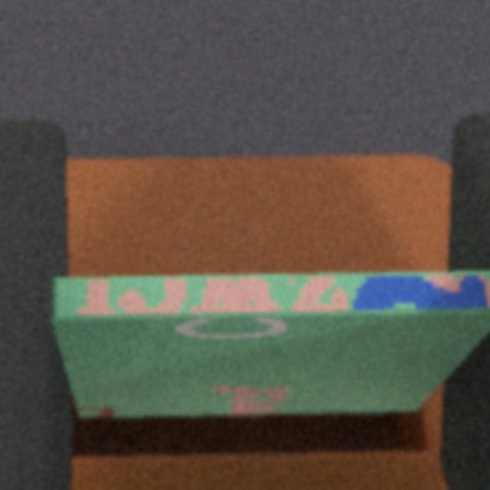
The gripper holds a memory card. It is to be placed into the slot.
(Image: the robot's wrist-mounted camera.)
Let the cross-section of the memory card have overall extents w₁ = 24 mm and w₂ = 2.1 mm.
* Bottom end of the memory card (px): (247, 398)
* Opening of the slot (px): (246, 420)
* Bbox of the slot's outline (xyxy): [64, 385, 428, 456]
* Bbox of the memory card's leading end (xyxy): [79, 379, 415, 417]
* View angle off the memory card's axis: 10°

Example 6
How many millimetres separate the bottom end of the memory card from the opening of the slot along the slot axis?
Unclear from nearly end-on: probably 0 to 7 mm. A side view would settle it.
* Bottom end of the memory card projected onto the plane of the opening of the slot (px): (245, 404)

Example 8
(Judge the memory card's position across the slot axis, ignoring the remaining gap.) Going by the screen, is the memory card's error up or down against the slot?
The error is up on the screen.

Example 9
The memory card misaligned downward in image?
No
